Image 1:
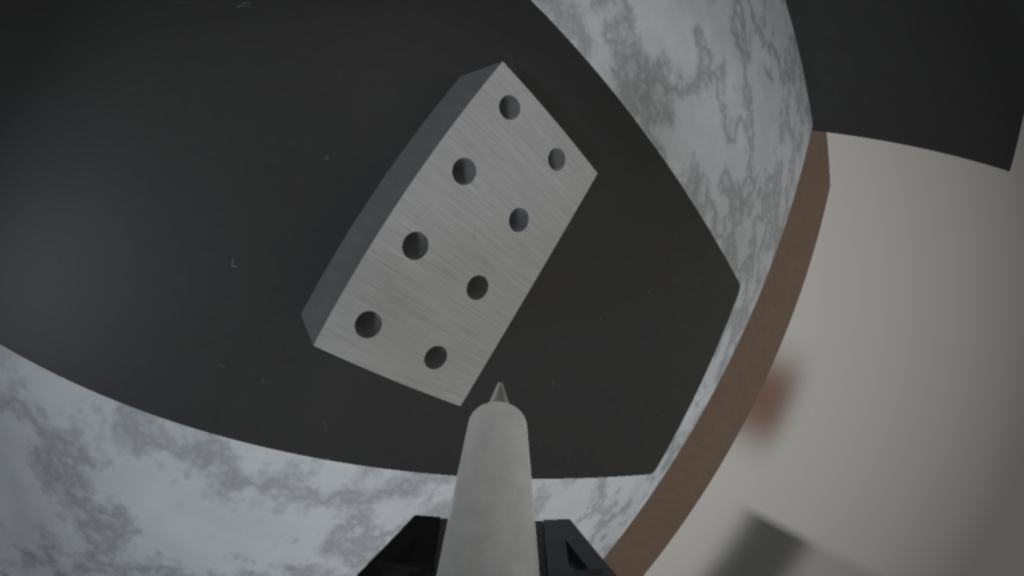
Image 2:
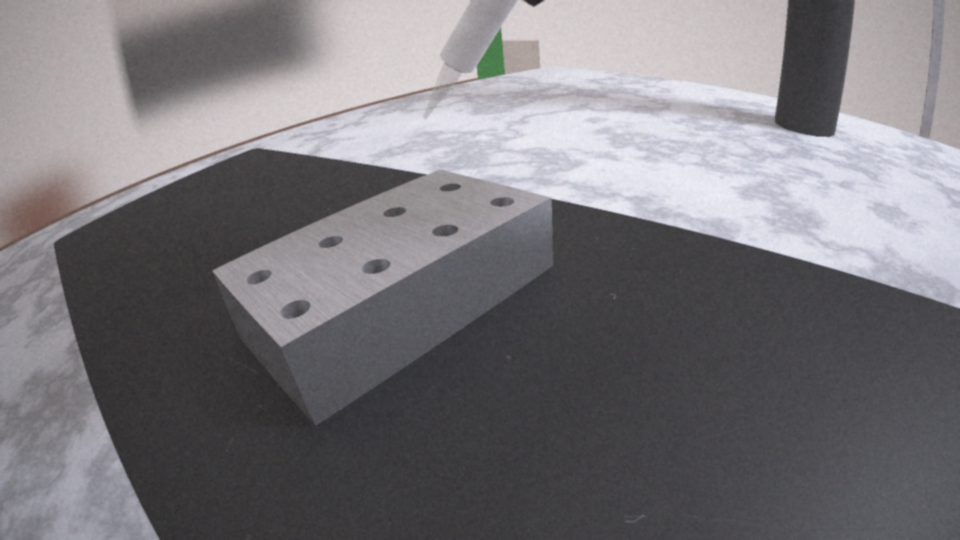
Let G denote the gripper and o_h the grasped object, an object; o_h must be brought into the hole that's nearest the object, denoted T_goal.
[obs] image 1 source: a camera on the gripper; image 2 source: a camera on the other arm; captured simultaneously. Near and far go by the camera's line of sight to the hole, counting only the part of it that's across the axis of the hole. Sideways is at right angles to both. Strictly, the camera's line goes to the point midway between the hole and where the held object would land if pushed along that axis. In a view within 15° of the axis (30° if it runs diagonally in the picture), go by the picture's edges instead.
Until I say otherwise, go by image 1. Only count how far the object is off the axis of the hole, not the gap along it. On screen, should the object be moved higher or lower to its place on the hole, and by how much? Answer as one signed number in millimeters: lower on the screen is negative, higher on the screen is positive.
-6.0 mm
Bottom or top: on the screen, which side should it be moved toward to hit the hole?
bottom
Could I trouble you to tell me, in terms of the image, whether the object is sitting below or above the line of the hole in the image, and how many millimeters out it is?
Above, 6.0 mm
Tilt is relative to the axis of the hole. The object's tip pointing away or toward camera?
away
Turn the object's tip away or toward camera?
toward
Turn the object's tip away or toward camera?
toward
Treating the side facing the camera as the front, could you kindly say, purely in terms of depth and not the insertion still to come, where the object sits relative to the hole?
Behind it
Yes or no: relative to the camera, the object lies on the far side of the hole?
Yes
